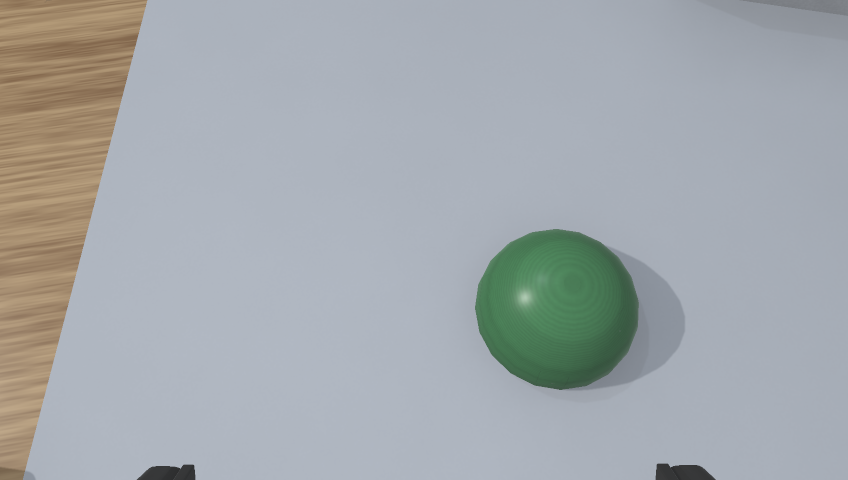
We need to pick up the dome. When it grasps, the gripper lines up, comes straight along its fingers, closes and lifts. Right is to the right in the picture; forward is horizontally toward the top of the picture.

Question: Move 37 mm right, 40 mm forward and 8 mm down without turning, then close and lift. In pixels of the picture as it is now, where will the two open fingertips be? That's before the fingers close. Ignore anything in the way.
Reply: (384, 303) and (774, 302)

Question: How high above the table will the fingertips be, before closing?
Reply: 18 mm

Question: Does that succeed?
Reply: No.

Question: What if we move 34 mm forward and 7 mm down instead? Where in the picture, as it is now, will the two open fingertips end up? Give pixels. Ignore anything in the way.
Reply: (226, 323) and (624, 322)
